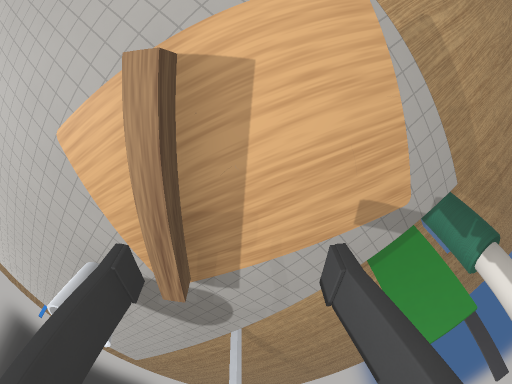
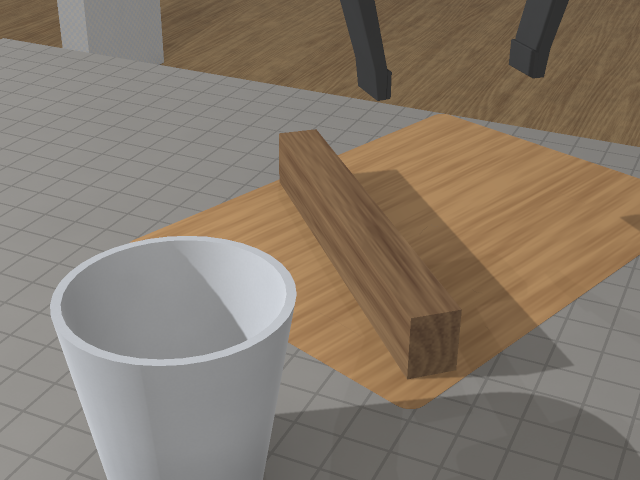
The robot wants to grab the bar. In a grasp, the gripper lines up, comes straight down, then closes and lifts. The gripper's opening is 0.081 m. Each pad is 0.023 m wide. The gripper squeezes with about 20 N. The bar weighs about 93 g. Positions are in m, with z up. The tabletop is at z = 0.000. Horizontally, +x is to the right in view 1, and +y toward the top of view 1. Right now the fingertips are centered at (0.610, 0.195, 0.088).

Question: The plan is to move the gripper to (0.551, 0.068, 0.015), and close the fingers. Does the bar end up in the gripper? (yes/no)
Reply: no

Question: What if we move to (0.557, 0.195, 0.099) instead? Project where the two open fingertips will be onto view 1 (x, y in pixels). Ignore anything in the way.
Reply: (50, 266) and (192, 289)

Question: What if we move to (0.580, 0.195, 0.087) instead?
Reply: (89, 255) and (251, 266)

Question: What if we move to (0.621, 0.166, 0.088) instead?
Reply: (175, 302) and (332, 299)

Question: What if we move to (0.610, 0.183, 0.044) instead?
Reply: (168, 226) and (300, 225)

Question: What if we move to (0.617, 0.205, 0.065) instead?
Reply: (160, 215) and (328, 213)

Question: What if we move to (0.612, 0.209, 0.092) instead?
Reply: (126, 245) and (338, 245)

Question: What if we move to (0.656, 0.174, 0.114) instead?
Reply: (242, 346) and (413, 317)

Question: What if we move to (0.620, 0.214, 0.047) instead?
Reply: (173, 182) and (325, 179)
